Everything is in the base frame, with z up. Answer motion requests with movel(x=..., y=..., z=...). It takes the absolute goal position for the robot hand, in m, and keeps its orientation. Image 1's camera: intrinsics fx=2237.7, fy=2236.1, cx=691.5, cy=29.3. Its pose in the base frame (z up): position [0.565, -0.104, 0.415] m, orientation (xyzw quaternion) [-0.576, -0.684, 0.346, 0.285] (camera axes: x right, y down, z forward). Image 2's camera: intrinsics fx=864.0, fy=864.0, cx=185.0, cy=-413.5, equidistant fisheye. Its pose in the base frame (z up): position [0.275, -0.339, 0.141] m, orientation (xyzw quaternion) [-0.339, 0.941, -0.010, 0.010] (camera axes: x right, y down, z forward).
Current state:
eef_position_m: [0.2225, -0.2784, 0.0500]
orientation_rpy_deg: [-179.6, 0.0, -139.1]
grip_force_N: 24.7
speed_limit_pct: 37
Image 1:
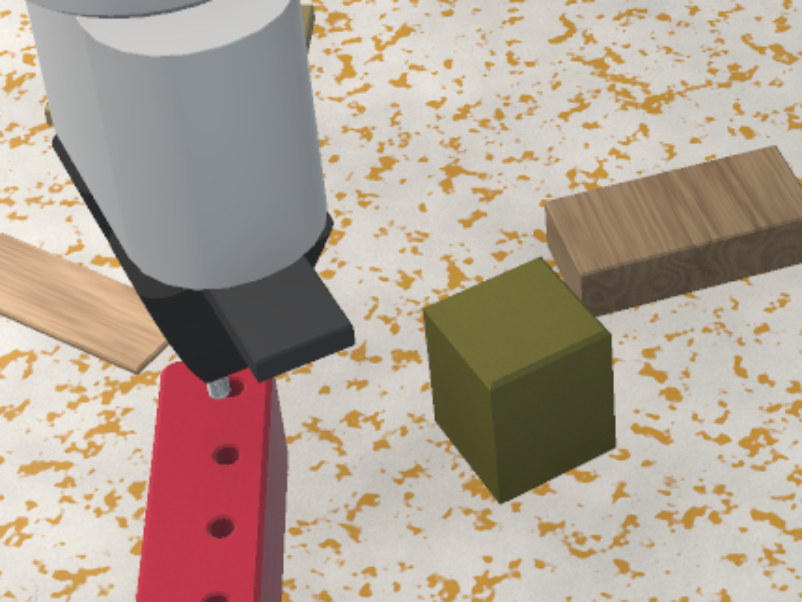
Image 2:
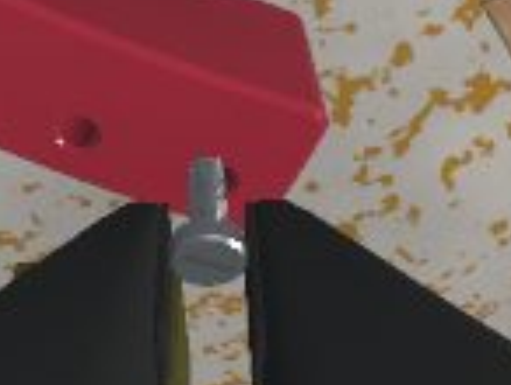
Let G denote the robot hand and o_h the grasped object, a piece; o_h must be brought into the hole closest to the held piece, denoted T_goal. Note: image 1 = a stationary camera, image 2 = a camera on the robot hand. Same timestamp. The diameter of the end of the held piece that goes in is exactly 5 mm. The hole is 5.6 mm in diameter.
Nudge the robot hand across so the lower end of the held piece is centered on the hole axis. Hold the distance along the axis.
movel(x=0.2193, y=-0.2767, z=0.0500)
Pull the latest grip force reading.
24.7 N
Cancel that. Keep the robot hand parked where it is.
movel(x=0.2225, y=-0.2784, z=0.0500)
